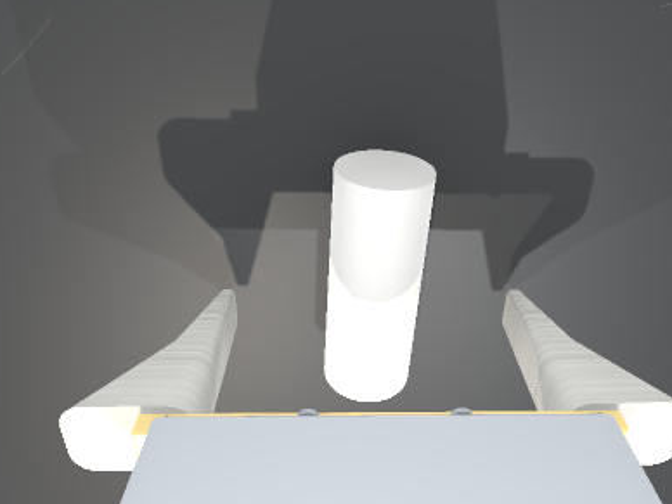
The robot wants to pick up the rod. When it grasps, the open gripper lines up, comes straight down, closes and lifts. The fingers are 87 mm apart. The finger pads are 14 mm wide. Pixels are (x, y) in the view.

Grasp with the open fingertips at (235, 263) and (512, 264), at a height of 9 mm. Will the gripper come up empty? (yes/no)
no
